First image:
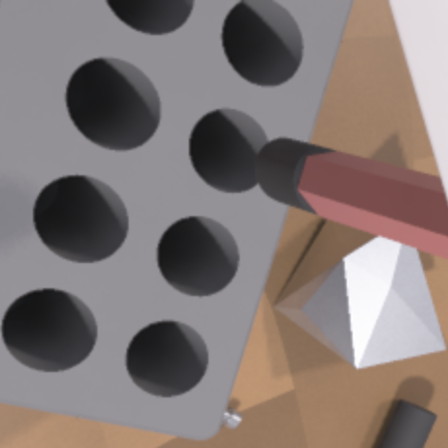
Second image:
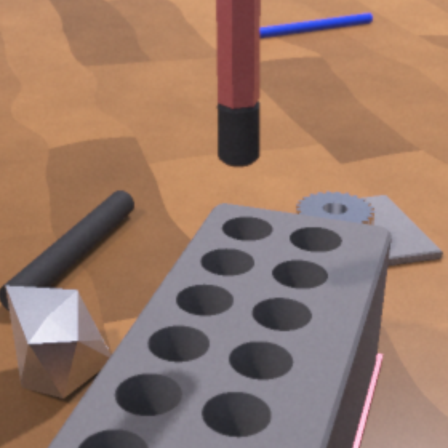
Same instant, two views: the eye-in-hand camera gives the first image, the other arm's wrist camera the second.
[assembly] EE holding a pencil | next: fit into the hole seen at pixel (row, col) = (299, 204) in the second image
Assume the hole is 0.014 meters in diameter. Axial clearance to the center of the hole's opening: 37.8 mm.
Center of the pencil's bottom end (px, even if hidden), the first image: (282,169)
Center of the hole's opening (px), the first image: (230,151)
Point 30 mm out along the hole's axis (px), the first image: (307,179)
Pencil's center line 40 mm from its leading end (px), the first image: (431,214)
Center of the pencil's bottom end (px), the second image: (238,160)
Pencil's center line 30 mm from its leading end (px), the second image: (238,25)
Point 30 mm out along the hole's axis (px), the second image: (205,187)
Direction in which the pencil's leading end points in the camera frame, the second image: [0.05, 0.86, 0.50]
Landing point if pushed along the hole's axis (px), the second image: (234,304)
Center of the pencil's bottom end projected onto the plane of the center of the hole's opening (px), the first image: (186,135)

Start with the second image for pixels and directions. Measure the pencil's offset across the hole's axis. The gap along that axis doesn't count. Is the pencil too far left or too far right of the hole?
right

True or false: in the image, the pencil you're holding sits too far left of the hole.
False

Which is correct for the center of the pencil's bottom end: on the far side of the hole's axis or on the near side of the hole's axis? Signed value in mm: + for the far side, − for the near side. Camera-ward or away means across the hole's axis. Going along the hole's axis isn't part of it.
-2

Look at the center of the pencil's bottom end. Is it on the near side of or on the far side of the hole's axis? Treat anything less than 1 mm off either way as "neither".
Near side

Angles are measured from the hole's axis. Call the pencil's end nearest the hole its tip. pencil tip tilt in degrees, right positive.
1.5

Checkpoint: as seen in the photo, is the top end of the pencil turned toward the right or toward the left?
left
